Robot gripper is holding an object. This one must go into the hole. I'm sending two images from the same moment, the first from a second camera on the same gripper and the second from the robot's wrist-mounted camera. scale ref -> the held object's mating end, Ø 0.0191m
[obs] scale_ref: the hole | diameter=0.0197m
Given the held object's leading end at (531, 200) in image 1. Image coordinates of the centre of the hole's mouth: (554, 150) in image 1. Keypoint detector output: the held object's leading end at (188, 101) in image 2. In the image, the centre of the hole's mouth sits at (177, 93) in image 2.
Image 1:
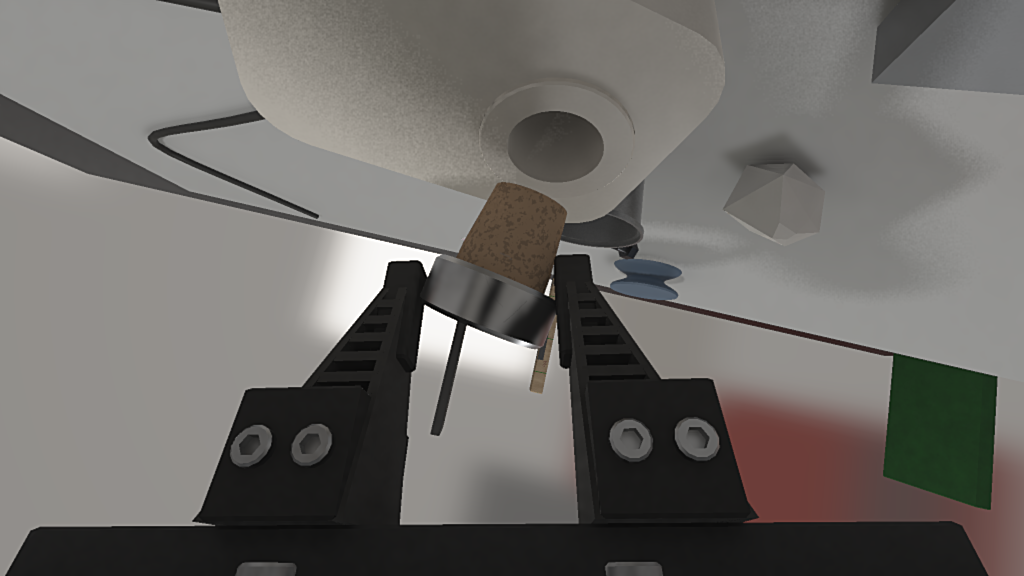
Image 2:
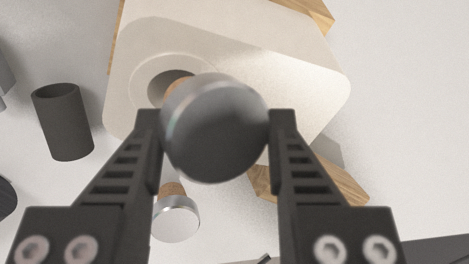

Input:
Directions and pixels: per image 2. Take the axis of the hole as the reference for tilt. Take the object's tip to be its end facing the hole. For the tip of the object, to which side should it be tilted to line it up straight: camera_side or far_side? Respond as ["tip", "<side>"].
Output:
["tip", "camera_side"]
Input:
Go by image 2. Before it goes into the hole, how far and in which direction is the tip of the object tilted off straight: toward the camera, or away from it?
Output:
23° away from the camera
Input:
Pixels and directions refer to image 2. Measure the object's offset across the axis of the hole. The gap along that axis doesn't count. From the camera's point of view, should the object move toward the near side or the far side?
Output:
Toward the far side.
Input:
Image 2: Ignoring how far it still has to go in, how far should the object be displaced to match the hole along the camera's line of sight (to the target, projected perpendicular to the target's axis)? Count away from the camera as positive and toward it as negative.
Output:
+5 mm
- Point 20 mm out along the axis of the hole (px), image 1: (547, 232)
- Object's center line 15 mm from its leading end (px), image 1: (503, 267)
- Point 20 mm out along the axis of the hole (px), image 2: (177, 138)
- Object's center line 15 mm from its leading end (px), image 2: (205, 119)
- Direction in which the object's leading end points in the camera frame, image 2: [-0.41, -0.38, 0.83]
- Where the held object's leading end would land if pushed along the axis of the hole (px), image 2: (188, 82)
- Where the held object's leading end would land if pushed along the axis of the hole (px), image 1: (535, 165)
